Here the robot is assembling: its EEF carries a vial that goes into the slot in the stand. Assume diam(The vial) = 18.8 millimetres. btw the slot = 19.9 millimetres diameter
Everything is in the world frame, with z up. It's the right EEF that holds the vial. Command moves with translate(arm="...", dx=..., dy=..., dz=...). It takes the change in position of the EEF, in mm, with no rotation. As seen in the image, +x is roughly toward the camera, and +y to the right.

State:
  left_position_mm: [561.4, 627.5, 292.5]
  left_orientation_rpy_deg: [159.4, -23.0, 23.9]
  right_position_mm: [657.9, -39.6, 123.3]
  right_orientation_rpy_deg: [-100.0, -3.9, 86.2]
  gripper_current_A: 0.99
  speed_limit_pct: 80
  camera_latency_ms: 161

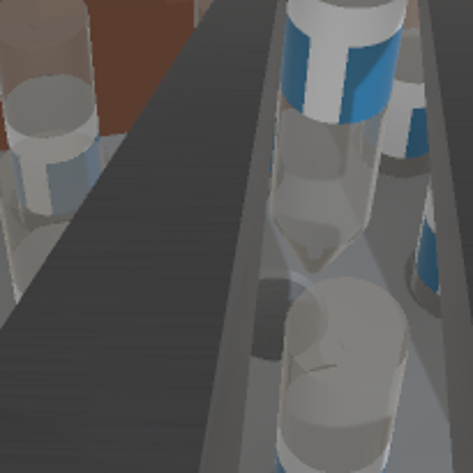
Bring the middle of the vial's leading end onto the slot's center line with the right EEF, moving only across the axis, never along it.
translate(arm="right", dx=-3.0, dy=-6.6, dz=0.0)
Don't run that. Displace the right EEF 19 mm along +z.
translate(arm="right", dx=0.0, dy=0.0, dz=19.0)
